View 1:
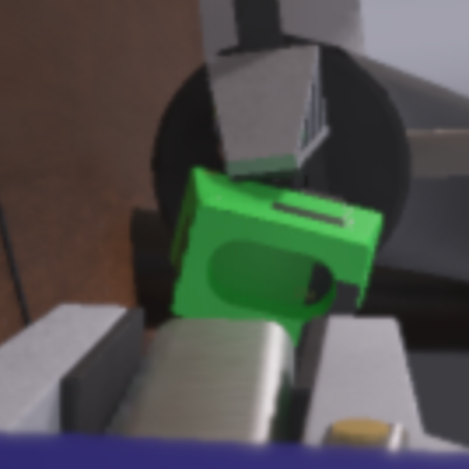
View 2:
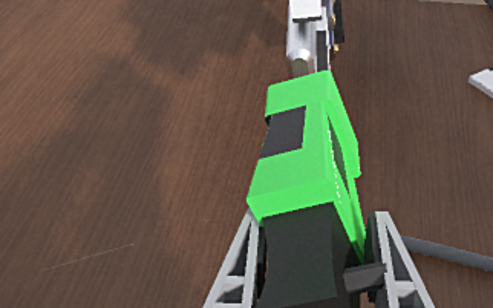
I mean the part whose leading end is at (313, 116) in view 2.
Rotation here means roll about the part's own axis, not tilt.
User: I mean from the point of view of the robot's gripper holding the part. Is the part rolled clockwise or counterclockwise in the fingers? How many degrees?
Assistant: 21 degrees counterclockwise
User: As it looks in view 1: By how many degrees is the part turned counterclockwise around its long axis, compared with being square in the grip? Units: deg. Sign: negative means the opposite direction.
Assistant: -21
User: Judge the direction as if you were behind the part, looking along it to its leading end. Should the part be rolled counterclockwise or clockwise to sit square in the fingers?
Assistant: Clockwise
